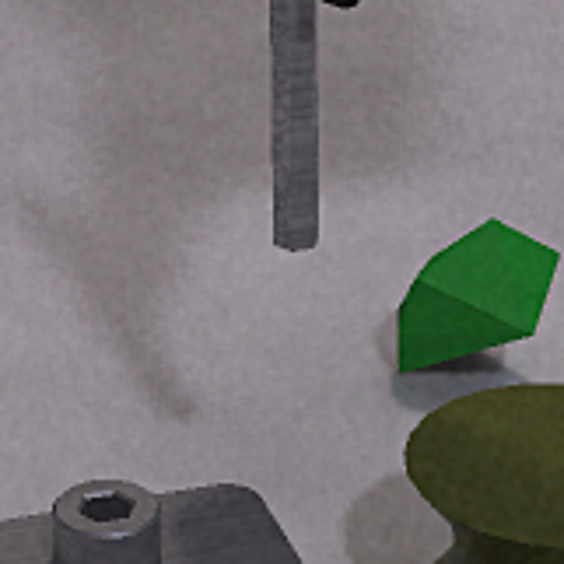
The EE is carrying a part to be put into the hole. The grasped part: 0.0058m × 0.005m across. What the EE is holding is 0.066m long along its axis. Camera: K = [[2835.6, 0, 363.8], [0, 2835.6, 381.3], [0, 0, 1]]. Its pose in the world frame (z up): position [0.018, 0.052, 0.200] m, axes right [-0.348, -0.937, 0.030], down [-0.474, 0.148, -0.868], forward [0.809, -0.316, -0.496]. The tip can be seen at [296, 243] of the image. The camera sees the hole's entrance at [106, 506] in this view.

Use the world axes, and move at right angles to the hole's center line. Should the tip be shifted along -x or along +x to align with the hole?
-x
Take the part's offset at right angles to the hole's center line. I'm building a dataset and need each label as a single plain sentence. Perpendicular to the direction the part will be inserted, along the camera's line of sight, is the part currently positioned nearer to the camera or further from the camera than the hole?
It is positioned further from the camera.
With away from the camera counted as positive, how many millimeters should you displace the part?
-28 mm
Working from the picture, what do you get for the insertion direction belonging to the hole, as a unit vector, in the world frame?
[0.00, 0.00, -1.00]
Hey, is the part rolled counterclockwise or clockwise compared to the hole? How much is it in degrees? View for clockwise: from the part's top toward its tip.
Unclear from this view: somewhere between 21° clockwise and 10° counterclockwise. I'd look again from closer, or from another side.
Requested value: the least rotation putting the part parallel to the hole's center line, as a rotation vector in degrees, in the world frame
[0, -5, 0]
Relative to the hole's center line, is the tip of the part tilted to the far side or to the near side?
Near side
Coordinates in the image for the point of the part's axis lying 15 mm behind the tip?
[295, 125]
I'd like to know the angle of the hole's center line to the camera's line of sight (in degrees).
58
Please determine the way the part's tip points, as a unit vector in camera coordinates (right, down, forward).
[0.00, 0.90, 0.43]
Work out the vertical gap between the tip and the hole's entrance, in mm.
19
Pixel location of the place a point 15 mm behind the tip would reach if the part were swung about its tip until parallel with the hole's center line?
[298, 128]
